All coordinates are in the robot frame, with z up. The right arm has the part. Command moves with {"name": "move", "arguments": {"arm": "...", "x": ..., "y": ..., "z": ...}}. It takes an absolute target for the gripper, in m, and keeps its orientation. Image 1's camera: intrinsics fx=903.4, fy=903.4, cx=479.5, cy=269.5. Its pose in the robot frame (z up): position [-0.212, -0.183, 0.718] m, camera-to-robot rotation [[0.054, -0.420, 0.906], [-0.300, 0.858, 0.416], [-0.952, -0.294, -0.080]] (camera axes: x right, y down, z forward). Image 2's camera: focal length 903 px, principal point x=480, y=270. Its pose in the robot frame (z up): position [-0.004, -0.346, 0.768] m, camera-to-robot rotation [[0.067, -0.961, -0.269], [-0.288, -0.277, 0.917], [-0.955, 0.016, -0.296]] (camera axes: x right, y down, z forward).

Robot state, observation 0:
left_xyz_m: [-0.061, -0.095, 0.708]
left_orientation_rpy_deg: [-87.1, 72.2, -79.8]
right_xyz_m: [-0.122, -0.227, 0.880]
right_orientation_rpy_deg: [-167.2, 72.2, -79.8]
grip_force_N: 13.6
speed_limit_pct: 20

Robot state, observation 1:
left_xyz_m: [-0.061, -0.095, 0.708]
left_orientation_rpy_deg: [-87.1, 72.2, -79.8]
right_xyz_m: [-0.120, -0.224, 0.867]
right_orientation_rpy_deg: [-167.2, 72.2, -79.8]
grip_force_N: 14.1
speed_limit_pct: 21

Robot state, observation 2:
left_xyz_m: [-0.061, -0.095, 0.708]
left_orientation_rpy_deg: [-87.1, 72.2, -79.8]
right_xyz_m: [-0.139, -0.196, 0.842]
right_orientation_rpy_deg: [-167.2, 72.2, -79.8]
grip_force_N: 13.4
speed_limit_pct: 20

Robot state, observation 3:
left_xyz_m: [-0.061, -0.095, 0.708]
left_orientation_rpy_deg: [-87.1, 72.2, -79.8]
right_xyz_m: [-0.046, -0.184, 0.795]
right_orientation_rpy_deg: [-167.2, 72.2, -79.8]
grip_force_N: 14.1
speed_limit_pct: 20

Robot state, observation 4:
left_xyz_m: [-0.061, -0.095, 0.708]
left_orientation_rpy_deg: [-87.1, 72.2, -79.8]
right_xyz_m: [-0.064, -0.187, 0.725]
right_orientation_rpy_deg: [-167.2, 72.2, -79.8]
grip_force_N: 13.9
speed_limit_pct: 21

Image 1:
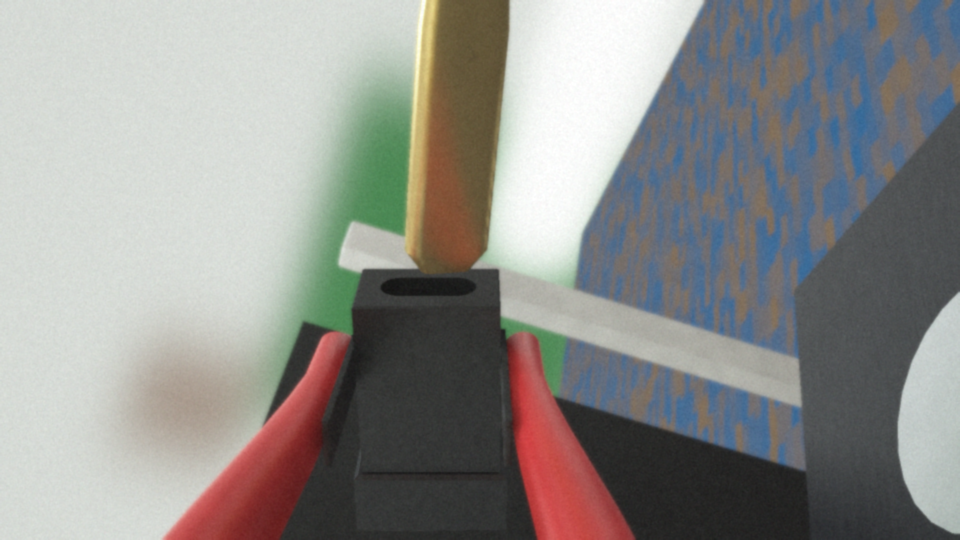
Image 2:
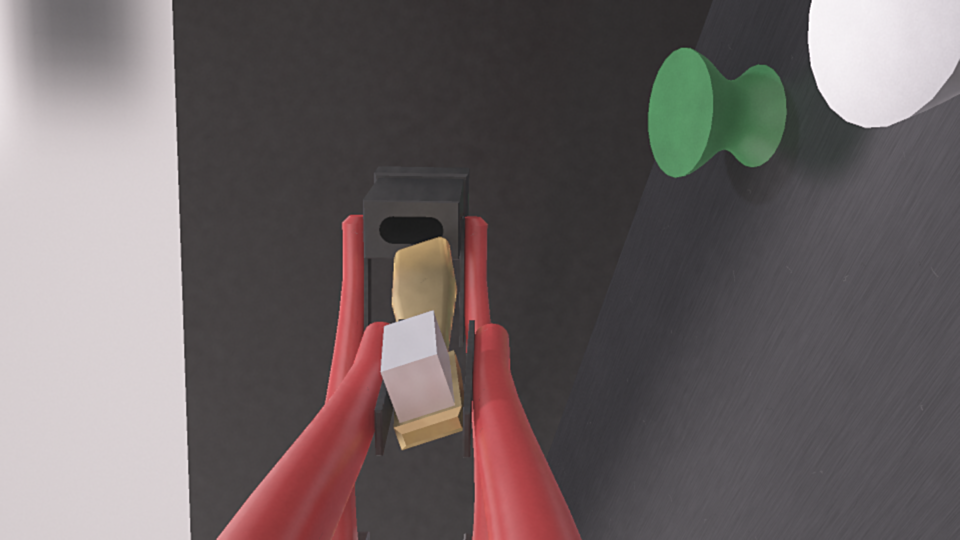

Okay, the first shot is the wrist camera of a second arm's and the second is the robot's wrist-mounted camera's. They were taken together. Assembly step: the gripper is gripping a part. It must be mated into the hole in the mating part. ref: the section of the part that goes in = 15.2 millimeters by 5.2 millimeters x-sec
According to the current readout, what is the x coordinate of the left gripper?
-0.061 m
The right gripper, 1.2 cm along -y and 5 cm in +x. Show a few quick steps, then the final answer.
Now at [-0.064, -0.187, 0.725]
Move by [0.050, -0.012, 0.000]
x: -0.064 + 0.050 = -0.014
y: -0.187 - 0.012 = -0.199
z: 0.725 + 0.000 = 0.725
So: {"name": "move", "arguments": {"arm": "right", "x": -0.014, "y": -0.199, "z": 0.725}}
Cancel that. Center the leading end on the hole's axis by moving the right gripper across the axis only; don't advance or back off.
{"name": "move", "arguments": {"arm": "right", "x": -0.060, "y": -0.186, "z": 0.728}}
